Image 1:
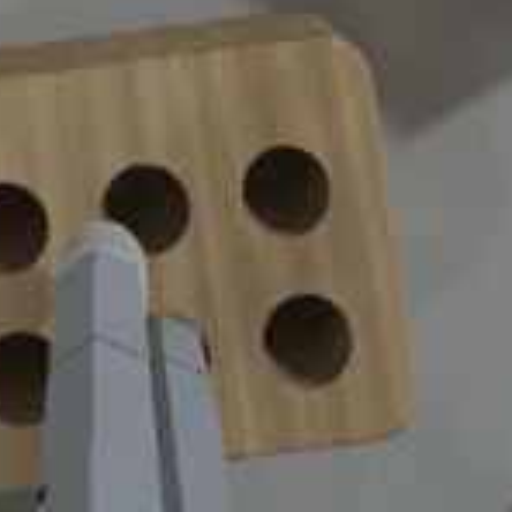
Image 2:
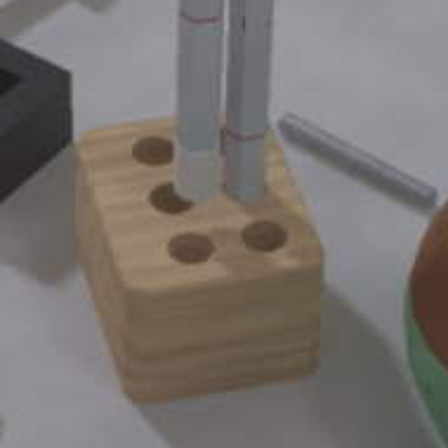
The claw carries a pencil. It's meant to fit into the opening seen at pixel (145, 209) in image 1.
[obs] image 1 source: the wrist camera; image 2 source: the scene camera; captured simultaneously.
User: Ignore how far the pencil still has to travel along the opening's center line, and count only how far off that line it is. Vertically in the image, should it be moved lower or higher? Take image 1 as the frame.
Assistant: Higher

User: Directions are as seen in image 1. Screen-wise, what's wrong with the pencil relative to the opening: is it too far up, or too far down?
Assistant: It's too far down on the screen.

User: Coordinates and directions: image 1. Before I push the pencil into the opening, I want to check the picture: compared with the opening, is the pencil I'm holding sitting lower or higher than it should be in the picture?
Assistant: lower

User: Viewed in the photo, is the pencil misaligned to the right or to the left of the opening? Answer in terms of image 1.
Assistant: Left

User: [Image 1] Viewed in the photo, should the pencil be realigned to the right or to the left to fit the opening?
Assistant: Right

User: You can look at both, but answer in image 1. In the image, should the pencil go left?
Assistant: No
